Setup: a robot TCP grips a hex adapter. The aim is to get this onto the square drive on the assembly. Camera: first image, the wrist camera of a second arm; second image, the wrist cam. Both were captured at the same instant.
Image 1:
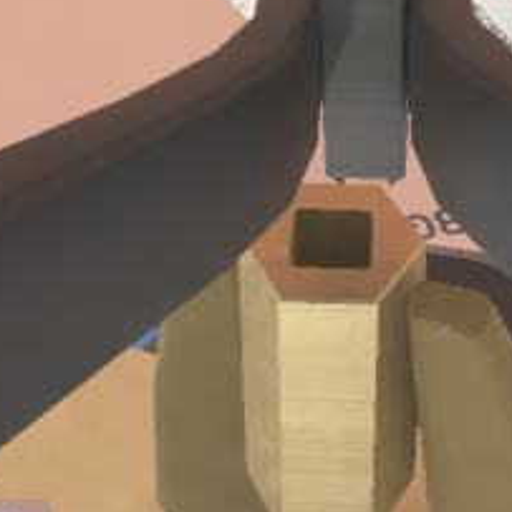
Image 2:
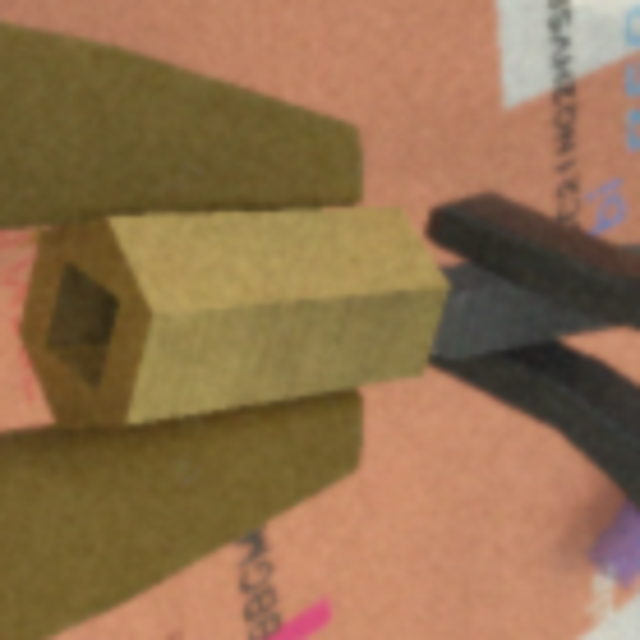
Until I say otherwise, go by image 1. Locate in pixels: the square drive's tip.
(367, 163)
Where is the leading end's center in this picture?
(331, 238)
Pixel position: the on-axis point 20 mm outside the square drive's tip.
(372, 332)
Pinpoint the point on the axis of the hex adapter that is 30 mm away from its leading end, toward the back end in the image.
(330, 471)
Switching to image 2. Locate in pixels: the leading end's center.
(378, 294)
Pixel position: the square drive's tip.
(420, 315)
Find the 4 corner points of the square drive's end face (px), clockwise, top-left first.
(405, 276), (448, 298), (435, 354), (393, 330)
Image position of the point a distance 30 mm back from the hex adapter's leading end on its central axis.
(85, 323)
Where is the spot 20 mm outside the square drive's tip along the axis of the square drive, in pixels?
(248, 340)
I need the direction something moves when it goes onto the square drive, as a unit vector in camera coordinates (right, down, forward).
[0.75, 0.02, 0.66]
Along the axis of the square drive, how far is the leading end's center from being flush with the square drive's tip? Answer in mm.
7.4 mm
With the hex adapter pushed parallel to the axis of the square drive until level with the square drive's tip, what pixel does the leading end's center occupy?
(436, 287)
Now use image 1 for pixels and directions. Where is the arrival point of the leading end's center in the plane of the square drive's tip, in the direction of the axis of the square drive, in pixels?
(329, 172)
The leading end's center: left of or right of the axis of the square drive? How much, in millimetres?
left, 3.2 mm
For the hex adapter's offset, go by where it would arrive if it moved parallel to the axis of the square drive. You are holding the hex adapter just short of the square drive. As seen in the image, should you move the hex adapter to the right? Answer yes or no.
Yes
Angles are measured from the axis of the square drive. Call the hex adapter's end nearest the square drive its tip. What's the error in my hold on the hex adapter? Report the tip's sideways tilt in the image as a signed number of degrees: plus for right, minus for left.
2°
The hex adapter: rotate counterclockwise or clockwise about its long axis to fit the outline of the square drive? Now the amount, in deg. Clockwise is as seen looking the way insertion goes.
counterclockwise, 2°
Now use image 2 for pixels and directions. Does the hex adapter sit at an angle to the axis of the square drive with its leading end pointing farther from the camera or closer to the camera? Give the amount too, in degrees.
farther, 2°
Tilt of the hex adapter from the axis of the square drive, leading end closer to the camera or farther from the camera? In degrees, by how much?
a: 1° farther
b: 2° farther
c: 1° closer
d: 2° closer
b
